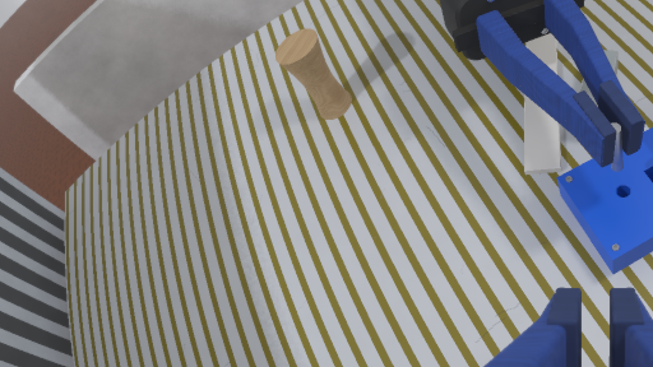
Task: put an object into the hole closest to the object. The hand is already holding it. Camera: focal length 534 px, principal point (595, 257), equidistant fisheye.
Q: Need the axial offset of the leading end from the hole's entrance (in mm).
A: 27 mm
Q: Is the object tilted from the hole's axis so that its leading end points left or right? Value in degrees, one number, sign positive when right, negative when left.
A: 2
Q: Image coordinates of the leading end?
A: (617, 166)
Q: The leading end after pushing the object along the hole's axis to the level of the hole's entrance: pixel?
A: (617, 189)
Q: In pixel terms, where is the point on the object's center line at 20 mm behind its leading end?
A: (615, 146)
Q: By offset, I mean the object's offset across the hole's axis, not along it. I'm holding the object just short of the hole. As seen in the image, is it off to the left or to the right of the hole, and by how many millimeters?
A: To the left, 3 mm
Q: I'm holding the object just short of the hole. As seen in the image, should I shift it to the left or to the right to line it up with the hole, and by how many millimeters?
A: To the right, 3 mm
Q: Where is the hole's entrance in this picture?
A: (623, 190)
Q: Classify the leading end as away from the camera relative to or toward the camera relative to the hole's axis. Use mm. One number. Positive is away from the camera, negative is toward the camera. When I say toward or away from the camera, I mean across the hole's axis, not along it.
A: 1
